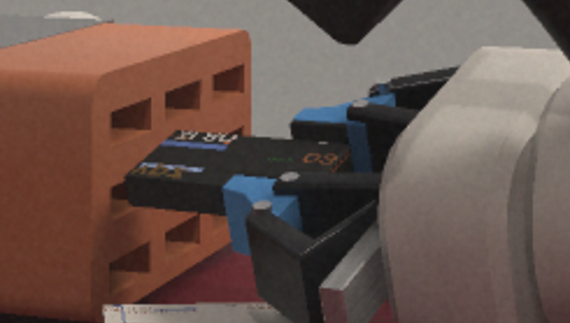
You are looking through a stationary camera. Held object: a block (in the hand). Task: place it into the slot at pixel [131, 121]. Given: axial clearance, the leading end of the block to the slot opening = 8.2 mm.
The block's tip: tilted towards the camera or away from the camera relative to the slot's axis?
Away

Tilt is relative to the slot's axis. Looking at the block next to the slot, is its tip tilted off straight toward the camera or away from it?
Its tip is tilted off away from the camera.

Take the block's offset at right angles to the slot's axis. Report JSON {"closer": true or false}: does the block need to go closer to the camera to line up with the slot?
{"closer": false}

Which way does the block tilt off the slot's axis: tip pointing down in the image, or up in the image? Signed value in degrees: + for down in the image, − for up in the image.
-1

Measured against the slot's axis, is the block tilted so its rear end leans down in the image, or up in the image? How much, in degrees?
Down, 1°

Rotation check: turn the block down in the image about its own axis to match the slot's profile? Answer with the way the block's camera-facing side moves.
No

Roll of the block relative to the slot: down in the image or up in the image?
Down

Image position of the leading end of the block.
(151, 166)

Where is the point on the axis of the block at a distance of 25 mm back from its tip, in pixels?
(231, 174)

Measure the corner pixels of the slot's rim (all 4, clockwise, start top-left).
(110, 112), (151, 97), (151, 130), (110, 147)

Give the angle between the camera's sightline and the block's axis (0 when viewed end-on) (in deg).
58°

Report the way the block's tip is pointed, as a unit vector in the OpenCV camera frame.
[-0.86, 0.03, 0.50]

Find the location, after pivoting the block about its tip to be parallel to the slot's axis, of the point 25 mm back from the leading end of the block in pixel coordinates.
(237, 173)

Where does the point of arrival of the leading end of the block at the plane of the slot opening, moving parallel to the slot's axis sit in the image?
(123, 164)
